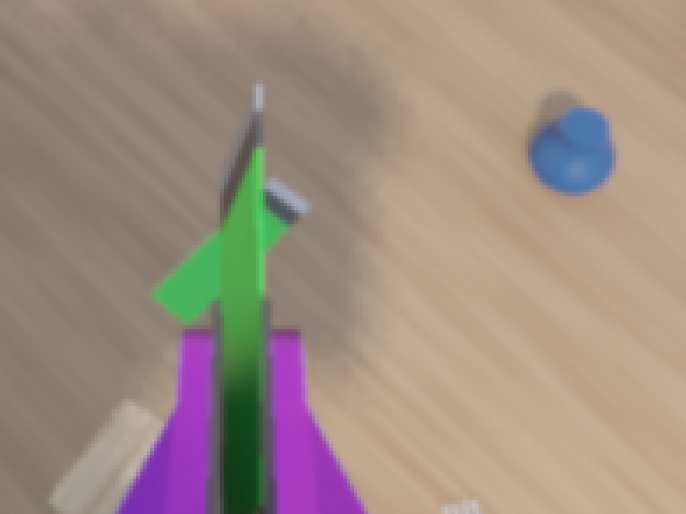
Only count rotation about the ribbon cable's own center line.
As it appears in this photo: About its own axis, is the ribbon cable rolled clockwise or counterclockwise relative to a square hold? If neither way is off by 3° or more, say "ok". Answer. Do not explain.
Clockwise
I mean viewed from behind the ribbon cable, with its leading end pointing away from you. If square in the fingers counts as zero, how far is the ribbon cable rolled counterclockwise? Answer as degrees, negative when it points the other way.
-16
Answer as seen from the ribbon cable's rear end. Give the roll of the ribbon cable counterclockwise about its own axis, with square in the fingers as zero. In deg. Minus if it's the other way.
-16
